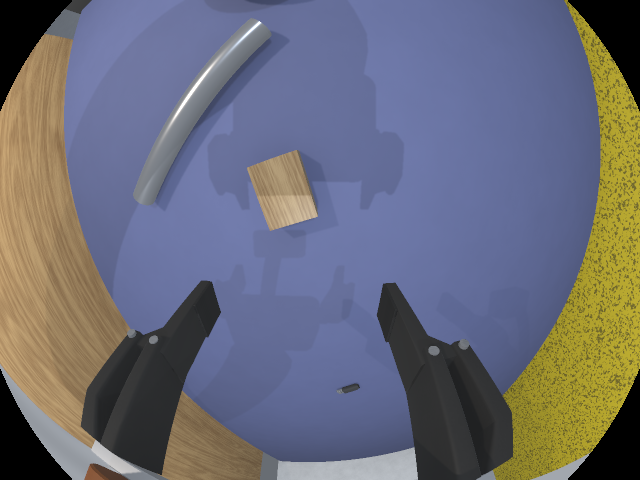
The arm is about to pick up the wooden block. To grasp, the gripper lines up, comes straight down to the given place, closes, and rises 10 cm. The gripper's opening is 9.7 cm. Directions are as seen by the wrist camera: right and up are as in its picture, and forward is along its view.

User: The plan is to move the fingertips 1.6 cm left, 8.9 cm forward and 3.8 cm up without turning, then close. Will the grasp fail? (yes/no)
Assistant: yes
